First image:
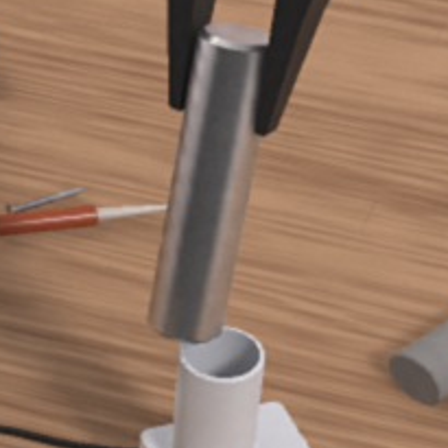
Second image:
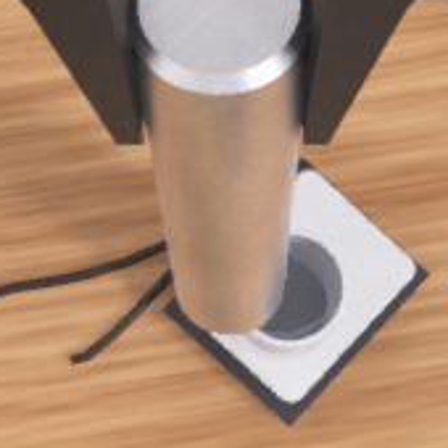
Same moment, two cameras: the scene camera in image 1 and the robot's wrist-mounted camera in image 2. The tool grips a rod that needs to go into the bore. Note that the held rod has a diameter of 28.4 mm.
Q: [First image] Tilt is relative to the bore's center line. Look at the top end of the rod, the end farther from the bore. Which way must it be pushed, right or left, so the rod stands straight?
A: Left
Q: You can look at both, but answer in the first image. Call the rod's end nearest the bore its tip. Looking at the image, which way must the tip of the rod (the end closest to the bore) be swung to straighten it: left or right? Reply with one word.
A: right
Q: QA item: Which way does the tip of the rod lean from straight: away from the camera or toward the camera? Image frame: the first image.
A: The tip leans 15.2° toward the camera.
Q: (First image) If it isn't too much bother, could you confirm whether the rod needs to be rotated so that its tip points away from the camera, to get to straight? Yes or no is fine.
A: Yes
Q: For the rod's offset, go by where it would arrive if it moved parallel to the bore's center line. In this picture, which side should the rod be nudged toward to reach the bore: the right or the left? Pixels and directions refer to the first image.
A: It should be nudged toward the right.
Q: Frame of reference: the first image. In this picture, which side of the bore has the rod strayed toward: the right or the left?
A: It has strayed toward the left.
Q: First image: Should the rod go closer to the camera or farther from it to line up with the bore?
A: Closer
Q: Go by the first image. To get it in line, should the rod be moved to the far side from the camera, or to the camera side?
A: To the camera side, 5.9 mm.
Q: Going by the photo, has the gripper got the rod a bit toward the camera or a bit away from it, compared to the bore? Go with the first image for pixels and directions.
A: A bit away from the camera, 5.9 mm.
